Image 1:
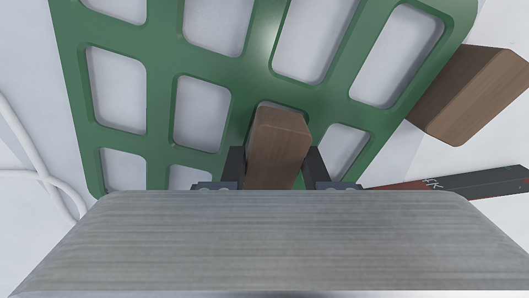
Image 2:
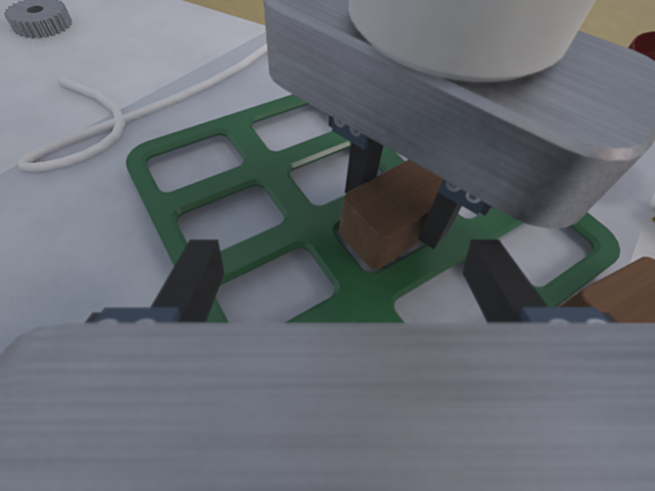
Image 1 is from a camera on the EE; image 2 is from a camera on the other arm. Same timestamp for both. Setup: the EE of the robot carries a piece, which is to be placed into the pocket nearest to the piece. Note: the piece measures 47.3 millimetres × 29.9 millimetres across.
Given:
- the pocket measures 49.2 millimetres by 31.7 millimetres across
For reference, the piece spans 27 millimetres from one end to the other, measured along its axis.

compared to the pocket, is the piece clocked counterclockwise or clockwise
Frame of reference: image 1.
counterclockwise
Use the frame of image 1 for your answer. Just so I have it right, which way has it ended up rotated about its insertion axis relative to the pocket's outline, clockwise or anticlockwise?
Anticlockwise
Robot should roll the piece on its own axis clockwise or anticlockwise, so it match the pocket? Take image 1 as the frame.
clockwise
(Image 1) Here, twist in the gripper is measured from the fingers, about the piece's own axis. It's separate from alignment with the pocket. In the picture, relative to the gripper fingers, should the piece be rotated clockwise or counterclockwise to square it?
It should be rotated counterclockwise.
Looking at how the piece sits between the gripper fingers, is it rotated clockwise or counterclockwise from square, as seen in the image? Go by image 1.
Clockwise
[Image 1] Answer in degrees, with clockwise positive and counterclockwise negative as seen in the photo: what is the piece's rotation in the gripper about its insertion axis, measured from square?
+13°
